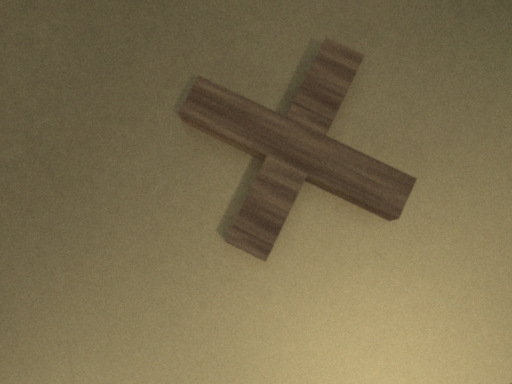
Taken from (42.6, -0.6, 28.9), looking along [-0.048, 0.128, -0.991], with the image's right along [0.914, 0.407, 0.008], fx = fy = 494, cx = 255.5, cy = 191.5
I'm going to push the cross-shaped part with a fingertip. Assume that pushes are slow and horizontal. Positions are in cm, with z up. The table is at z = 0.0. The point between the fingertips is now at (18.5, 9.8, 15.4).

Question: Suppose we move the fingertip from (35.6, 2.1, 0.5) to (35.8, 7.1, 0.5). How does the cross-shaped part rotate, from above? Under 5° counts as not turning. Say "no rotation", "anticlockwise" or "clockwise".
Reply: clockwise
